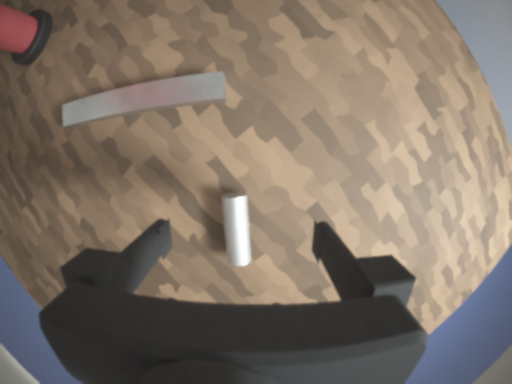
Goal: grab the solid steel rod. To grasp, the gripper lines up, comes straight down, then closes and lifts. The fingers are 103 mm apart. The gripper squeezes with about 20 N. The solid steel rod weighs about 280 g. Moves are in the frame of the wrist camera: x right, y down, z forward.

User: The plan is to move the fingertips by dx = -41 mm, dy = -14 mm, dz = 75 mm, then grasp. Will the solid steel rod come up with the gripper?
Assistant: Yes.

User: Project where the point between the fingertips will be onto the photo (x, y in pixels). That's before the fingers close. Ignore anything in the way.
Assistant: (205, 207)

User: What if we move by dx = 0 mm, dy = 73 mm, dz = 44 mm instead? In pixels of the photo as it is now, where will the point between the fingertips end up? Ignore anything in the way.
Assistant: (244, 302)

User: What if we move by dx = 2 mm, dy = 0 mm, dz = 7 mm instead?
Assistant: (244, 233)
